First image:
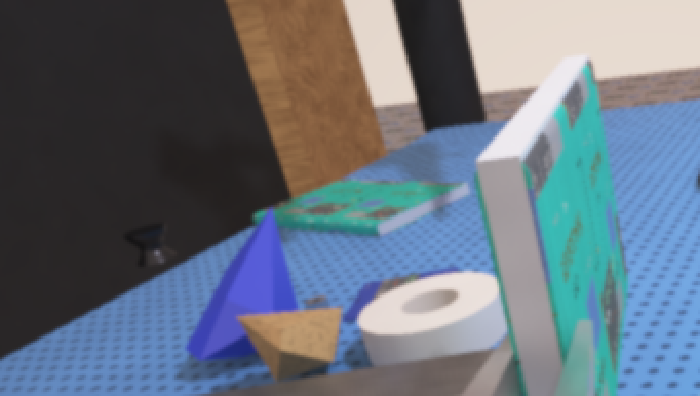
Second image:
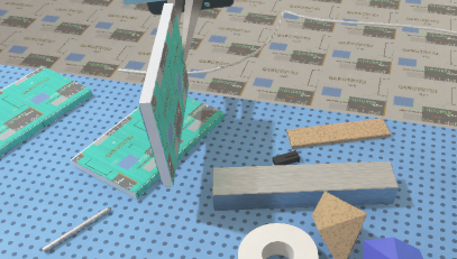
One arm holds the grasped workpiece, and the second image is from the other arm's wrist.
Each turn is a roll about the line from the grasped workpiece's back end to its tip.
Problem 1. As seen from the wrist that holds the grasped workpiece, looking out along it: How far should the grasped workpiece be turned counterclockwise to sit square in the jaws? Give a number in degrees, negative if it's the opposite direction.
-5
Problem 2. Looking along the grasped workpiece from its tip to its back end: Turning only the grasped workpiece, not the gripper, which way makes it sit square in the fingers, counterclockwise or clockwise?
counterclockwise
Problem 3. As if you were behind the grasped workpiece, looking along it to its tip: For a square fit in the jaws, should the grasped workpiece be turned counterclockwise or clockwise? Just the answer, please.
clockwise
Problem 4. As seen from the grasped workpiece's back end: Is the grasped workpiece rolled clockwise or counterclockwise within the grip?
counterclockwise
